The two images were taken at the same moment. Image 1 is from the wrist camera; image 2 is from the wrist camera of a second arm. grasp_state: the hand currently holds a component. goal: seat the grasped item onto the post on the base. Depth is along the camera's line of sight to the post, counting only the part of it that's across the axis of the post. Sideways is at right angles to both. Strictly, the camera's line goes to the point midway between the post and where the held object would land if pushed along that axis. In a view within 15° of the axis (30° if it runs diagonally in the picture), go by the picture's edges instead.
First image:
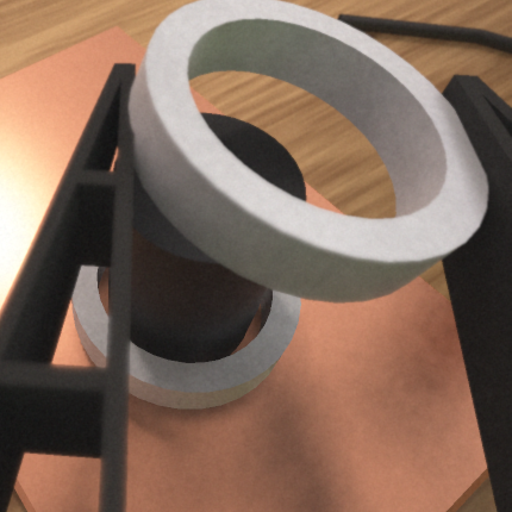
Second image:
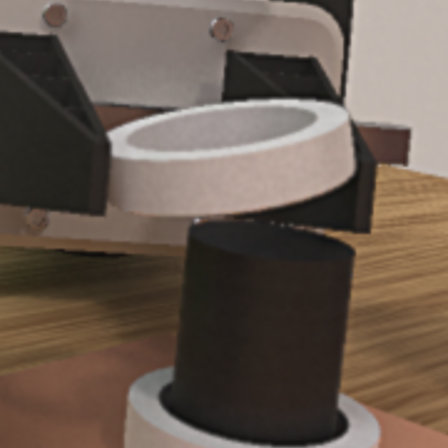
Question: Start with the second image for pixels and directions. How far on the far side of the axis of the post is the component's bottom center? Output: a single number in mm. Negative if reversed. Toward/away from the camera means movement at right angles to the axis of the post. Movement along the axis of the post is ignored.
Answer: 0

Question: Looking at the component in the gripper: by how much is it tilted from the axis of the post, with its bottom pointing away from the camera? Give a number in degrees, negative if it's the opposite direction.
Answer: 6

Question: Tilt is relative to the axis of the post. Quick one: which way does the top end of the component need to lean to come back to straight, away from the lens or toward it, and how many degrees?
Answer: Away from the lens, 6°

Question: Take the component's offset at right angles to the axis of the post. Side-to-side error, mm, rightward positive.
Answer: -7 mm

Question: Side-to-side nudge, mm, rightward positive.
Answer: 7 mm

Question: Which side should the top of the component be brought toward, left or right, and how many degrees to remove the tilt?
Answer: Right, 13°

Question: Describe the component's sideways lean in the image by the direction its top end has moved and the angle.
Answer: Left, 13°
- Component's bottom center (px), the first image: (279, 155)
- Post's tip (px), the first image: (207, 180)
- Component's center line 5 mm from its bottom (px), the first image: (303, 123)
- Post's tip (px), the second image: (270, 239)
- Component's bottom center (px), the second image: (227, 180)
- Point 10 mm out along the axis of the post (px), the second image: (278, 168)
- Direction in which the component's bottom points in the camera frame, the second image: [0.15, 0.98, 0.13]
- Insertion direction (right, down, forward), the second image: [-0.09, 0.99, 0.08]
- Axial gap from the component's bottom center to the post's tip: 8 mm
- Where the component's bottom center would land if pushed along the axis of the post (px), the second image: (222, 232)
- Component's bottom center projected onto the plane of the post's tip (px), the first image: (263, 198)

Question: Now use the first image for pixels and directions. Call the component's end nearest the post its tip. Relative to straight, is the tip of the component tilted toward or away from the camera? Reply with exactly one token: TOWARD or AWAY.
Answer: TOWARD

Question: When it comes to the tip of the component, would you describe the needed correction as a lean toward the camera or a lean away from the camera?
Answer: Away
